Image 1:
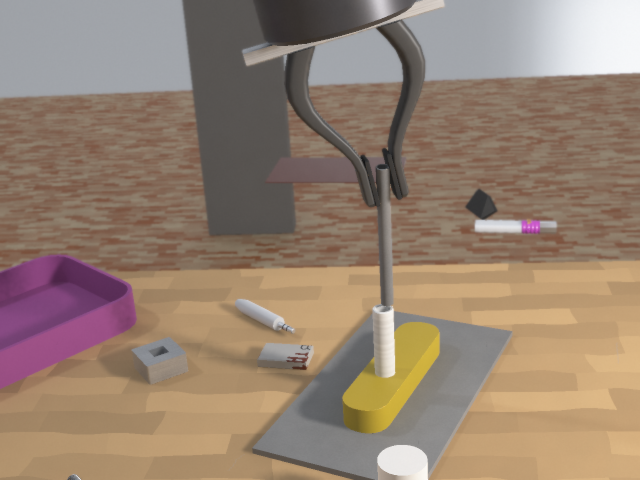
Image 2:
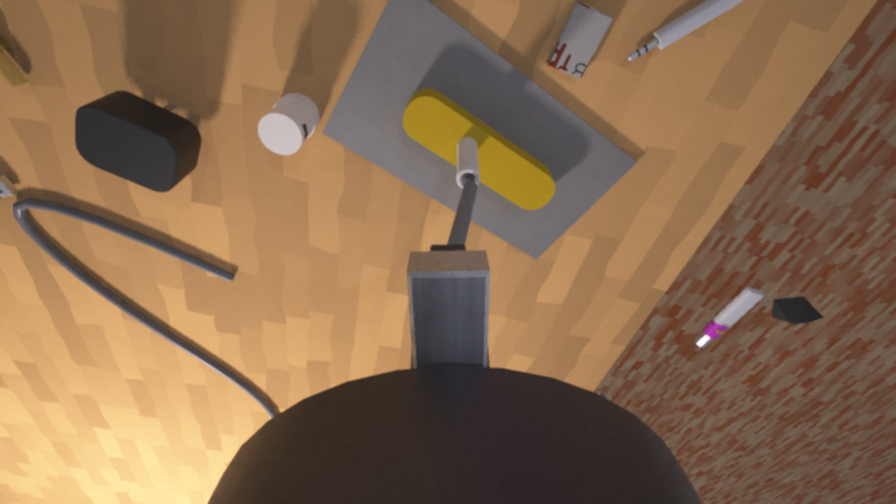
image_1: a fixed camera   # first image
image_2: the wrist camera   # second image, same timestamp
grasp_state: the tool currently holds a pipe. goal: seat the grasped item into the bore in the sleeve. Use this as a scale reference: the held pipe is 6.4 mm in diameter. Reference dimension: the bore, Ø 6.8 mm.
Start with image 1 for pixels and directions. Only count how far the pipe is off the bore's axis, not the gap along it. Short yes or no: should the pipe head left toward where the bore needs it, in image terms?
Yes
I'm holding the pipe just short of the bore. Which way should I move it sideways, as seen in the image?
Left.
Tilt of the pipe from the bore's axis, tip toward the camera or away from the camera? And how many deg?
8° away
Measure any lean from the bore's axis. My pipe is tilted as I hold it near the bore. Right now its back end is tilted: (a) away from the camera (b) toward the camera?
b
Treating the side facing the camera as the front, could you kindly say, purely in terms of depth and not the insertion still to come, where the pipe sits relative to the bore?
Behind it
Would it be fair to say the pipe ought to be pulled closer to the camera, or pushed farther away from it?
pulled
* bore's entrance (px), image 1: [382, 308]
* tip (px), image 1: [387, 302]
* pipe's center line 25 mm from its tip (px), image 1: [385, 260]
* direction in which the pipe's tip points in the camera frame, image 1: [0.07, 0.85, 0.52]
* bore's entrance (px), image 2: [468, 179]
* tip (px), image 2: [470, 187]
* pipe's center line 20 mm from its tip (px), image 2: [465, 209]
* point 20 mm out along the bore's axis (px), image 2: [469, 202]
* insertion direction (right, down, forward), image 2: [0.02, -0.60, 0.80]
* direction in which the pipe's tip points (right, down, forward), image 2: [0.16, -0.57, 0.80]
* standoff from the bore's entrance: 2 mm
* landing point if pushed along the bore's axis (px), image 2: [470, 184]
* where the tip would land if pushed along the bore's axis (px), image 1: [387, 306]
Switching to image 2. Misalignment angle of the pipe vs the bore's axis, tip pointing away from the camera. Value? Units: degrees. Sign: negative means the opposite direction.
+2
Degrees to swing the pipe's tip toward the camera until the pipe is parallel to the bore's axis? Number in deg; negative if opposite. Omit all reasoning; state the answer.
+2
